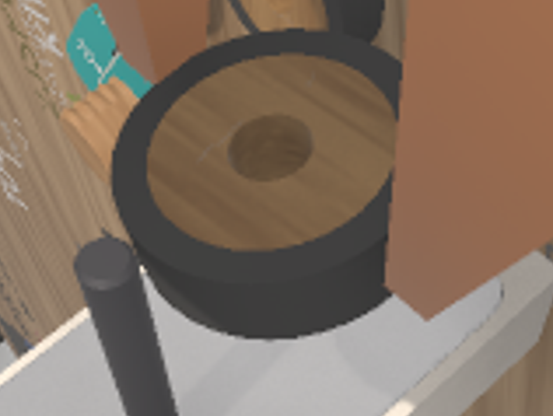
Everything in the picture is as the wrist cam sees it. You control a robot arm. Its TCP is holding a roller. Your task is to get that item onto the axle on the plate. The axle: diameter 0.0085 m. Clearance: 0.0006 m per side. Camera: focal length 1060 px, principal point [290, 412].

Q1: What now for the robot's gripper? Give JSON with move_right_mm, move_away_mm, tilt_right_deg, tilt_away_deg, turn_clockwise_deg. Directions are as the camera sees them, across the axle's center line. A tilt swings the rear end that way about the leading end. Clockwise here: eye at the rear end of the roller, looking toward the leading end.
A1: {"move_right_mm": -23.7, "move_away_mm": 7.7, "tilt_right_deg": 7, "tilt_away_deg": -3, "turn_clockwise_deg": 0}

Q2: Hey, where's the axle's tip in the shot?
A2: [104, 258]

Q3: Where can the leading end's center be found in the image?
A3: [287, 214]

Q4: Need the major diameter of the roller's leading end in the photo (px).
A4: 305

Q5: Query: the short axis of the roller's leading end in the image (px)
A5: 236

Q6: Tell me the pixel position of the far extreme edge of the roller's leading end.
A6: [262, 106]

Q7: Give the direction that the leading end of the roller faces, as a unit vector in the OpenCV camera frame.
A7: [0.16, 0.47, 0.87]

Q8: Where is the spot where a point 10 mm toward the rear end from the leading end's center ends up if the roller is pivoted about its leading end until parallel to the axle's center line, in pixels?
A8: [284, 158]

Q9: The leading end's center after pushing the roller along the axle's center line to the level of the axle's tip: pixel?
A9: [289, 276]
